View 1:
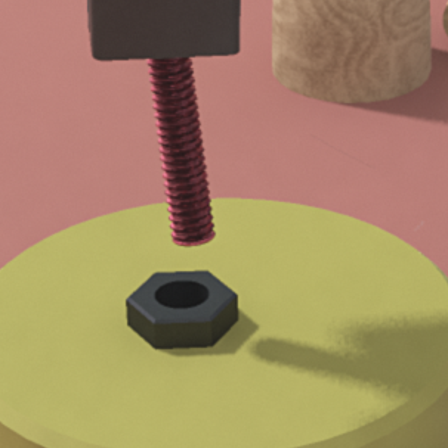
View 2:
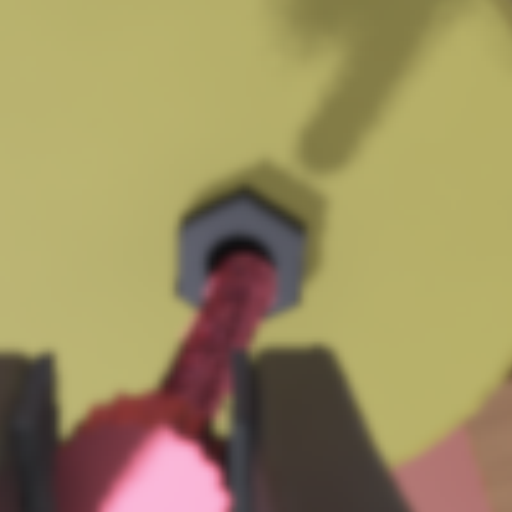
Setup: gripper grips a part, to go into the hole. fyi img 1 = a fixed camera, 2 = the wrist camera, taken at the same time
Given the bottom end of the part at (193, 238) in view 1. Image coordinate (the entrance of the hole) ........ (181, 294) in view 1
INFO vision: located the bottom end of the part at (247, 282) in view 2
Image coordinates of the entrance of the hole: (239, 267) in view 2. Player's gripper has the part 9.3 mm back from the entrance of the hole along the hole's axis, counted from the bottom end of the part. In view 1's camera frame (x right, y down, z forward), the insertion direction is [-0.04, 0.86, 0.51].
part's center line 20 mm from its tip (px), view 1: (174, 97)
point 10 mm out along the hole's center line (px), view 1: (179, 231)
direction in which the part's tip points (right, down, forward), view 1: [0.07, 0.92, 0.38]
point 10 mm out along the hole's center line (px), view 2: (234, 302)
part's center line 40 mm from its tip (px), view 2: (140, 495)
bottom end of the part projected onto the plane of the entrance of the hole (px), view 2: (251, 250)
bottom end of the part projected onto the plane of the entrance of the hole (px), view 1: (196, 298)
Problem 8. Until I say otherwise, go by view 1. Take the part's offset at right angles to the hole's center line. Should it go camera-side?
No.
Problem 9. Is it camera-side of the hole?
Yes.
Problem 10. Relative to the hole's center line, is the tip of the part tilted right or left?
right
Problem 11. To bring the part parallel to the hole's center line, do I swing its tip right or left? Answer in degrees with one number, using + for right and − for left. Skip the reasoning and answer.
-5
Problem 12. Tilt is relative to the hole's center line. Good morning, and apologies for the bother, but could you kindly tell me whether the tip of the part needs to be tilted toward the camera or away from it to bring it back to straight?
Away
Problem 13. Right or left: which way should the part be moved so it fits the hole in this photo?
left
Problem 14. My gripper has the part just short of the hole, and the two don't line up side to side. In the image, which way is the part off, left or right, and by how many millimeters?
Right, 1.9 mm
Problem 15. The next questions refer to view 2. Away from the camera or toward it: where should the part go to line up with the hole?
Away from it
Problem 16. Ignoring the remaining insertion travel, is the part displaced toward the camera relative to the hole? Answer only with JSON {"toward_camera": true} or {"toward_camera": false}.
{"toward_camera": true}
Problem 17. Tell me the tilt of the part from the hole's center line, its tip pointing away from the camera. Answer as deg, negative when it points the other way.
-6
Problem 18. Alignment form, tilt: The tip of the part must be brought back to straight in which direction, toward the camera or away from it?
The tip must be brought back 6° away from the camera.
